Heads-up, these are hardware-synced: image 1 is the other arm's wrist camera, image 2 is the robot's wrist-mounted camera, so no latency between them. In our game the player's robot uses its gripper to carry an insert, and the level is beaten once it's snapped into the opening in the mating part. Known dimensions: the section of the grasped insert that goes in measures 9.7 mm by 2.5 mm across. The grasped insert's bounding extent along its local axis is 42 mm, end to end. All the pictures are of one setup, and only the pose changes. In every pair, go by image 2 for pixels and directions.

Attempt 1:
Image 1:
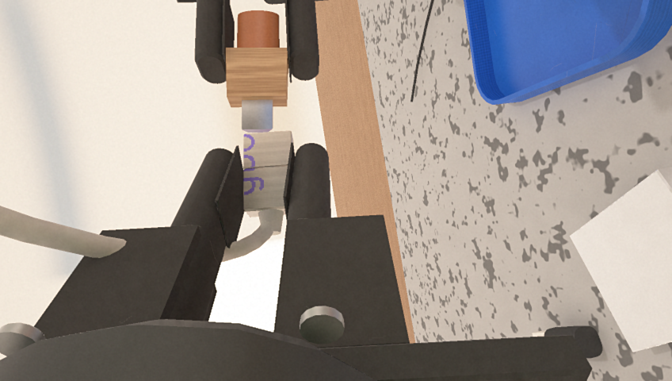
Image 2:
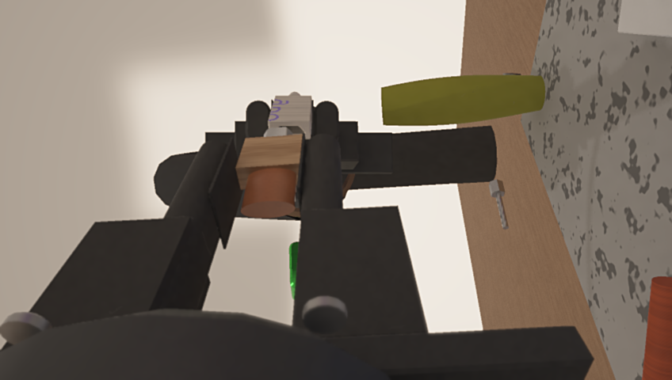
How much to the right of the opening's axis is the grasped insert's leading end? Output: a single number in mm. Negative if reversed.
-3.8
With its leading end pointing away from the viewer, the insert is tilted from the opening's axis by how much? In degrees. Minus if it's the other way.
-2
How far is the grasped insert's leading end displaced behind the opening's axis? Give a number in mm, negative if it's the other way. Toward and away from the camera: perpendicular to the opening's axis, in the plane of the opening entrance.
-0.4
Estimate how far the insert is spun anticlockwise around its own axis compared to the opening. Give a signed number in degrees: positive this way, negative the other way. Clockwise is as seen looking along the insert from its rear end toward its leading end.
+3
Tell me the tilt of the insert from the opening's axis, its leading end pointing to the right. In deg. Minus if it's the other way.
-2
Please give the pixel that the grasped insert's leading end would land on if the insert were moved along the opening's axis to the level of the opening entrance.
(278, 126)

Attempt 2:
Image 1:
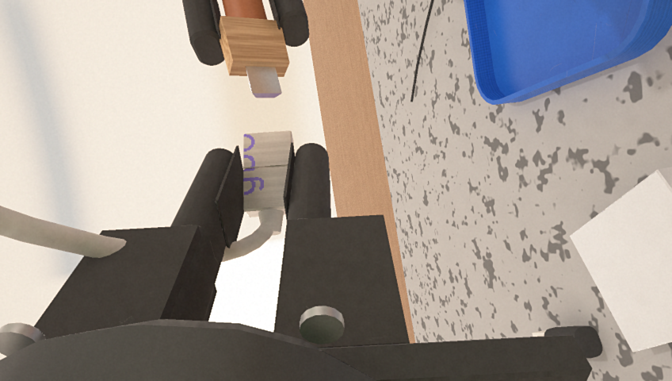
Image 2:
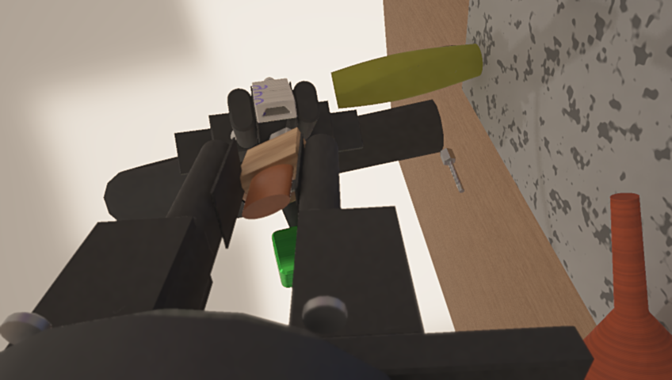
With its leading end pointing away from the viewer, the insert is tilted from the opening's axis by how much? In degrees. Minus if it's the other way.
+2
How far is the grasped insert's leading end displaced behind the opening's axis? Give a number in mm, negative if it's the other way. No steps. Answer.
+2.7
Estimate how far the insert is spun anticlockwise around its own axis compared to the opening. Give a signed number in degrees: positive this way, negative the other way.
+23
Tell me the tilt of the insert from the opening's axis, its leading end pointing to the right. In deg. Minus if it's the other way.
+11
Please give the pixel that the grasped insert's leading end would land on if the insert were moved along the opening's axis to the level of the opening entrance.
(277, 118)

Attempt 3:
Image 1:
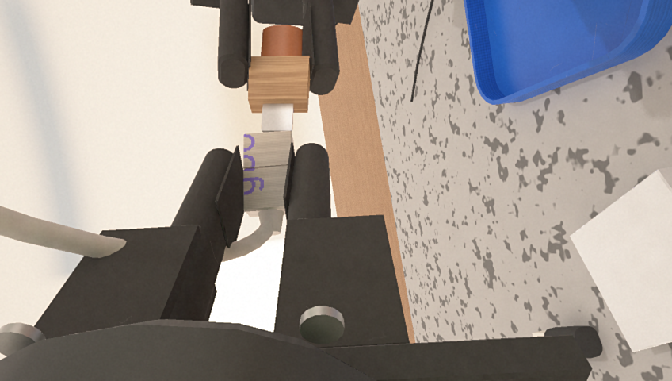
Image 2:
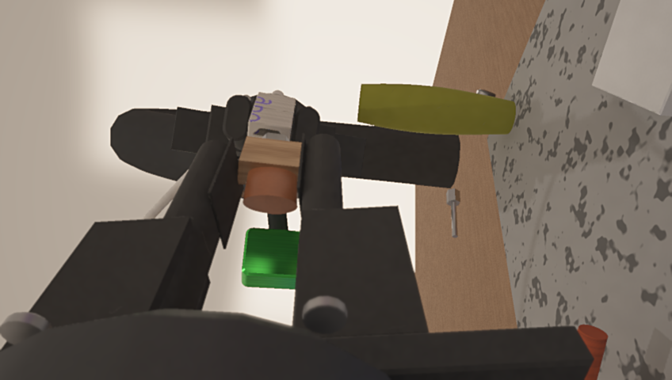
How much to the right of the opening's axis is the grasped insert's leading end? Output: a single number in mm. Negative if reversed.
+2.5
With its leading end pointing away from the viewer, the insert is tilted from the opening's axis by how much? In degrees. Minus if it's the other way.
+7
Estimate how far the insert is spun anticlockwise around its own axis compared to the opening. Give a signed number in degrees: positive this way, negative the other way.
+1
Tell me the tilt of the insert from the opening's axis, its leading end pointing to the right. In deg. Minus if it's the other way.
-3
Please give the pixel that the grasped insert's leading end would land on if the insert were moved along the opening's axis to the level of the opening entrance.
(276, 135)

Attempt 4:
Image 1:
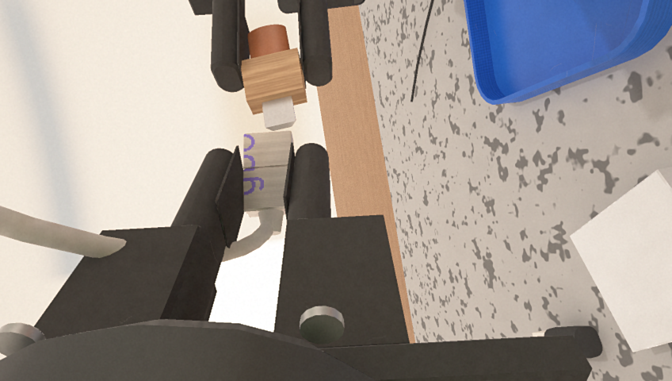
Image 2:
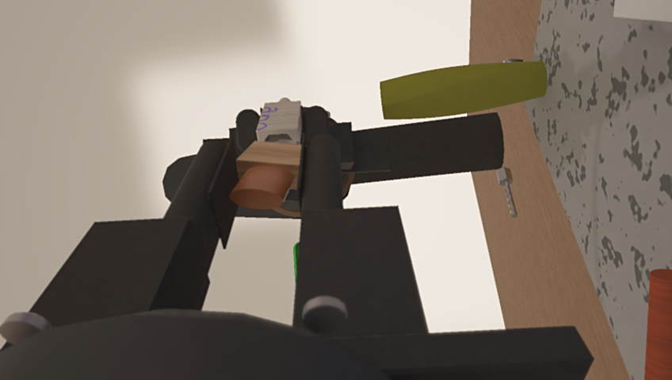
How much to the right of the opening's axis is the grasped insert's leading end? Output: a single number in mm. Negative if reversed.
+4.0
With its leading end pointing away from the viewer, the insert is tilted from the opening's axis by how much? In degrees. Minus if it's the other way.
+8
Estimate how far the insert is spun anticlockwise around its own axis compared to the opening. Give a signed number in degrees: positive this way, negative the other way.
-6
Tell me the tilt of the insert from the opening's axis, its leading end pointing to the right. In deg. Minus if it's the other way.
+9
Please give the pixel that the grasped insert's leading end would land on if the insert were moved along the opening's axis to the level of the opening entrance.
(289, 139)
